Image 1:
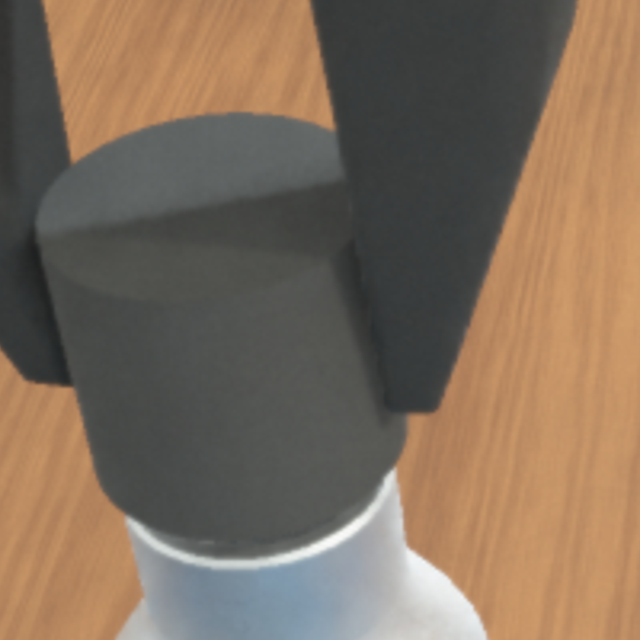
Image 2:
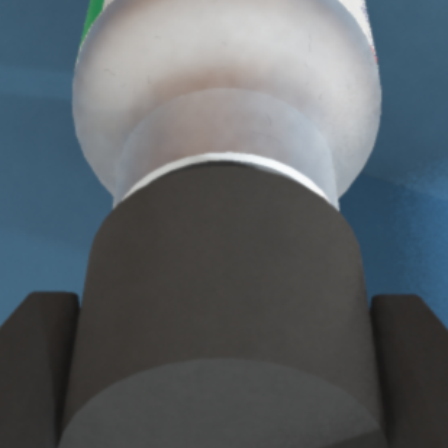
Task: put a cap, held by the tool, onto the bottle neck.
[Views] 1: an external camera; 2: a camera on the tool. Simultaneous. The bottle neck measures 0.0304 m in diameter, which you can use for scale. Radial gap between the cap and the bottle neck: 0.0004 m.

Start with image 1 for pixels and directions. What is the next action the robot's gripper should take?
It's lined up and straight, so push it straight on.
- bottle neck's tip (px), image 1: (257, 472)
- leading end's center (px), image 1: (251, 439)
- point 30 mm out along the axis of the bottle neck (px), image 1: (215, 247)
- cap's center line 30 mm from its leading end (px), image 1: (208, 209)
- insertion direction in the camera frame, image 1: [0.05, 0.75, 0.66]
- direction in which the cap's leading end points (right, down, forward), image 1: [0.05, 0.75, 0.66]
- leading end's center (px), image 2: (225, 274)
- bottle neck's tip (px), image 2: (225, 251)
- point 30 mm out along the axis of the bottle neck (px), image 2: (224, 431)
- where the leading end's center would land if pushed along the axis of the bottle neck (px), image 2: (225, 250)
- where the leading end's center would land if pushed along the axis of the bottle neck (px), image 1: (257, 472)

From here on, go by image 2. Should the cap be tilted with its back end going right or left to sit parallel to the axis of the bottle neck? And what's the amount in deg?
0°
